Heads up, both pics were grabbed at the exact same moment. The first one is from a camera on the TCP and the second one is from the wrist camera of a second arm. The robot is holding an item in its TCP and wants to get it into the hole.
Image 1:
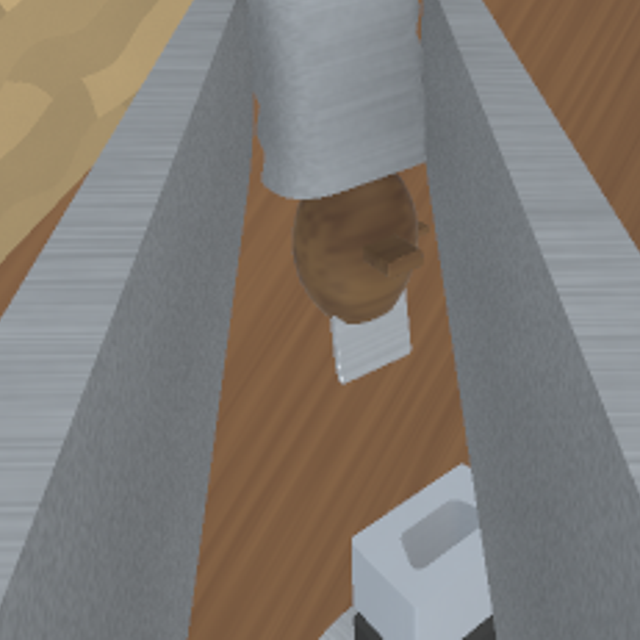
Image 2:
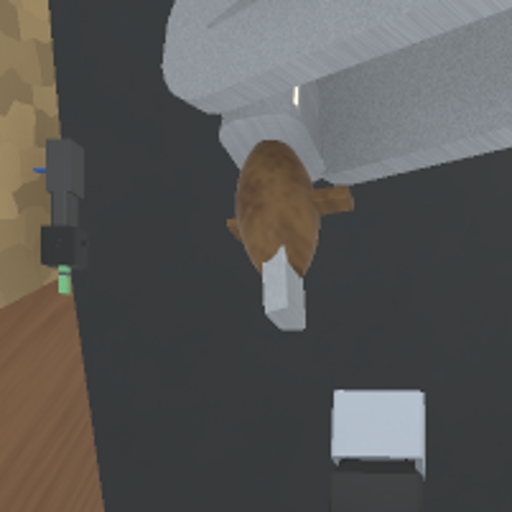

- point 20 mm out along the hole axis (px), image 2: (388, 227)
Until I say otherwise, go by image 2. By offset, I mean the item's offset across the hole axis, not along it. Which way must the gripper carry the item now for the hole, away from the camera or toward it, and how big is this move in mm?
Toward the camera, 3 mm.
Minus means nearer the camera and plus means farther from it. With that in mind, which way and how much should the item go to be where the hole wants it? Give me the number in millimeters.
-3 mm
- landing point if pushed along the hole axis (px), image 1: (371, 452)
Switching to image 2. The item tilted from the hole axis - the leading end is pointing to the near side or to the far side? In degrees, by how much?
1° to the near side
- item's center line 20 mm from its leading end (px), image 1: (348, 159)
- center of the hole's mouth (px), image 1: (441, 529)
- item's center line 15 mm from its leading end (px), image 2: (276, 191)
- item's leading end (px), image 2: (284, 320)
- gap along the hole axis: 10 mm
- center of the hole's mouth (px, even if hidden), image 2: (382, 407)
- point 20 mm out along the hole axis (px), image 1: (439, 325)
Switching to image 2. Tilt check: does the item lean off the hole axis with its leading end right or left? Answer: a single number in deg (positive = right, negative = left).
6
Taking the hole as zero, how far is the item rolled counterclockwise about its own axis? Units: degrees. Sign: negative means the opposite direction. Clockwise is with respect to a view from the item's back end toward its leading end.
-7
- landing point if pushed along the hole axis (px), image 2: (279, 408)
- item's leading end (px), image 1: (369, 362)
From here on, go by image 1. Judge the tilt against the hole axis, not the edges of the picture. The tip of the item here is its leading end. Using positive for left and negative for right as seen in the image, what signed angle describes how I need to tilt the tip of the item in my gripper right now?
4°
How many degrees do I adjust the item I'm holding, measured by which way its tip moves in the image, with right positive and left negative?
-4°
